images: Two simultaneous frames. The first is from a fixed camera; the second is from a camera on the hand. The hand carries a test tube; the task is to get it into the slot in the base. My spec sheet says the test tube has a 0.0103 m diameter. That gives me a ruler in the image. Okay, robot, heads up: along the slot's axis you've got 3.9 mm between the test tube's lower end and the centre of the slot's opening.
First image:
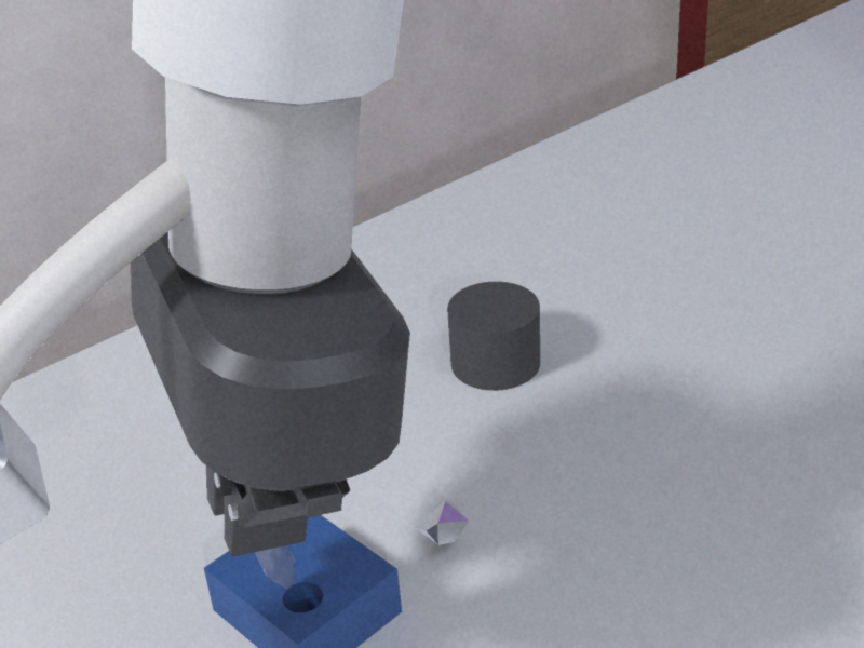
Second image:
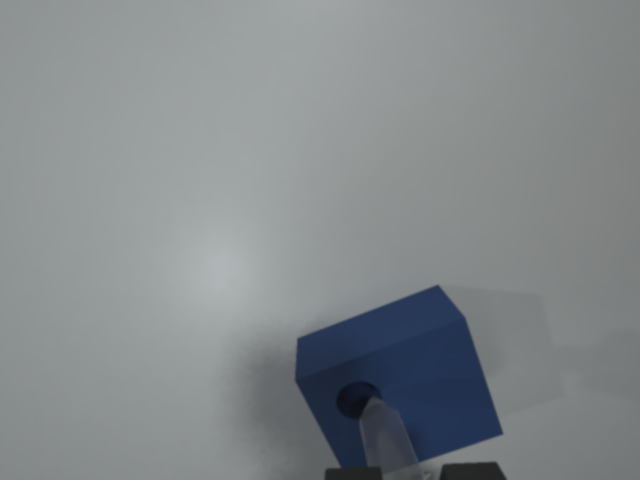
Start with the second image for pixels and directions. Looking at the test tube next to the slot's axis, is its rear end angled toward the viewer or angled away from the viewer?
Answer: toward
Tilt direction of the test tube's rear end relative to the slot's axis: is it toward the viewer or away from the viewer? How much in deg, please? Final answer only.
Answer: toward, 10.4°
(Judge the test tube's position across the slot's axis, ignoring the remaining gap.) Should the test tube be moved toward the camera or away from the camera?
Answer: away from the camera
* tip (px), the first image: (288, 585)
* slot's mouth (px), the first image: (302, 597)
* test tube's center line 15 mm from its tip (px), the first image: (274, 555)
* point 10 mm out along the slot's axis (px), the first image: (299, 575)
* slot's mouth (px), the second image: (359, 401)
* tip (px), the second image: (373, 401)
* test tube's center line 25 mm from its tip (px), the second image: (395, 471)
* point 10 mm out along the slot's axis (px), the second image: (364, 429)
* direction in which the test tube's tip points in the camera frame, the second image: [-0.02, -0.12, 0.99]
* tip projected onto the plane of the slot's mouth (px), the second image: (371, 391)
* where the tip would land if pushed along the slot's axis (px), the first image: (290, 593)
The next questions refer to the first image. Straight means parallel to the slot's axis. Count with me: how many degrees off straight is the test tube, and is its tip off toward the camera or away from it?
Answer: 2.2 degrees, away from the camera.
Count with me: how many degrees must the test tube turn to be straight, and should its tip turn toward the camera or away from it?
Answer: 2.2 degrees, toward the camera.
